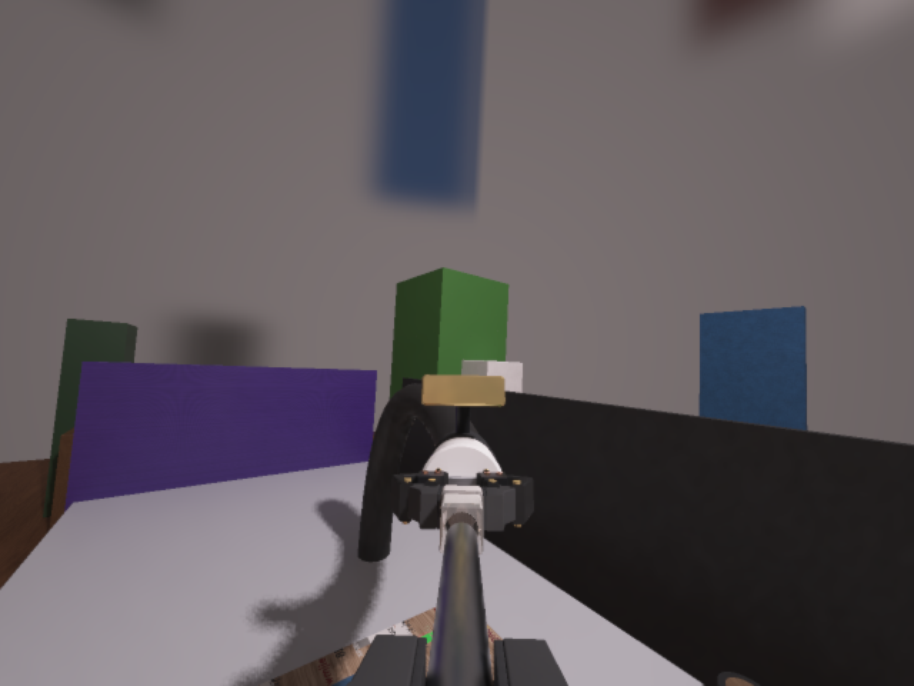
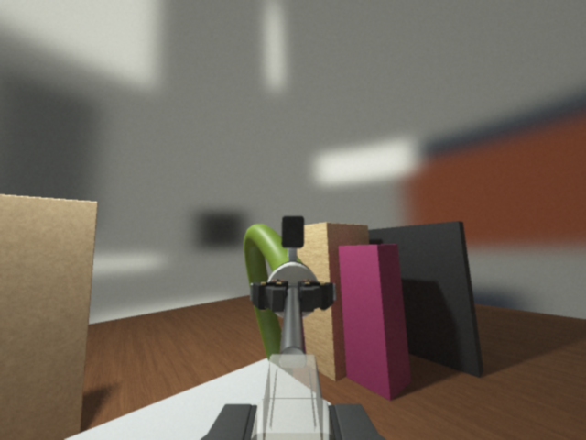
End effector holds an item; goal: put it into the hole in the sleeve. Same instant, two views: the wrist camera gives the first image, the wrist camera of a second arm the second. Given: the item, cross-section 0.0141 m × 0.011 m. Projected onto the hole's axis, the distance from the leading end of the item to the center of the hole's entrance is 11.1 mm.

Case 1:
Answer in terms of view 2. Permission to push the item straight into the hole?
Yes. It's lined up and straight, so guide it straight in.
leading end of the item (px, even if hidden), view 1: (461, 539)
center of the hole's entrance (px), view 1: (461, 530)
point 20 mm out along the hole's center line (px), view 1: (461, 547)
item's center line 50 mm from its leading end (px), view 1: (460, 604)
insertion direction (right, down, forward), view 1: [0.02, 0.19, 0.98]
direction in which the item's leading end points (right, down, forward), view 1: [0.02, 0.19, 0.98]
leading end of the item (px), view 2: (292, 360)
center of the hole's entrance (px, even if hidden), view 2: (293, 376)
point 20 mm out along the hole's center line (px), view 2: (293, 349)
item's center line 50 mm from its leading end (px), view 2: (292, 316)
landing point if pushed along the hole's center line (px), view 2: (292, 376)
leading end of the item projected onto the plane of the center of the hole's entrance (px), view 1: (461, 530)

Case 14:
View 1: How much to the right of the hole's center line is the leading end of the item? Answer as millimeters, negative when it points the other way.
0.0
